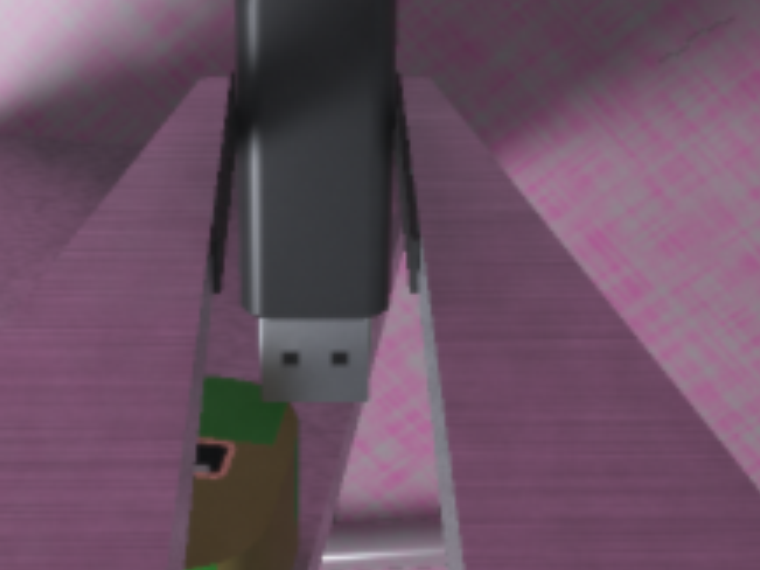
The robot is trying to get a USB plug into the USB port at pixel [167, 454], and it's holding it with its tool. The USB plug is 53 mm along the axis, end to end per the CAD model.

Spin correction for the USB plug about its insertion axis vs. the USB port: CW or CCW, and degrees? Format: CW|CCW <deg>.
CW 10.3

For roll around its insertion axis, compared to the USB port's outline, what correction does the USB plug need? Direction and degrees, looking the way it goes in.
Clockwise 10.3°

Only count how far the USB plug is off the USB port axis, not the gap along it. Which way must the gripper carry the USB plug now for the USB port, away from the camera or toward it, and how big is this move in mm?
Toward the camera, 8.3 mm.

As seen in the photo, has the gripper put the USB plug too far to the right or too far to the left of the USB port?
It has put it too far to the right.
